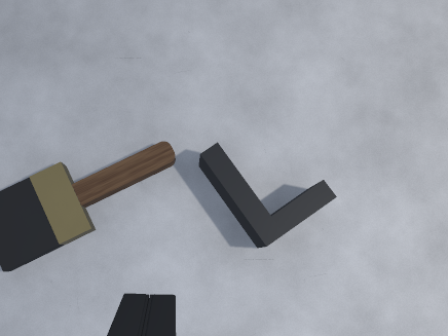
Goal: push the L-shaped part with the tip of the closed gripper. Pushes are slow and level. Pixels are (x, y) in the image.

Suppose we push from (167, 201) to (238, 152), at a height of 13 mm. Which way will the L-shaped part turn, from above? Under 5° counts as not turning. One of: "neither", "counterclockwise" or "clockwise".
clockwise

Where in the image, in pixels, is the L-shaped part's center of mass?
(259, 201)
